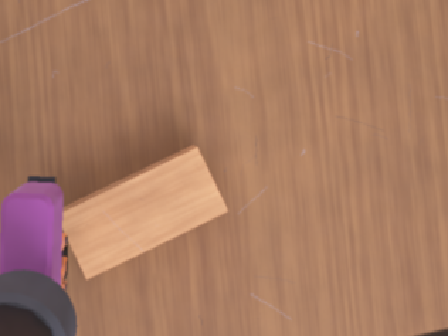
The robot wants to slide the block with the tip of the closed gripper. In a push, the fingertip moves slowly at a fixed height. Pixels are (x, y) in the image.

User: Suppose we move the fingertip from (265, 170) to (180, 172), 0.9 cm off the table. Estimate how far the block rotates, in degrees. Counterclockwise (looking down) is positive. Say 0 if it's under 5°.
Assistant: 9
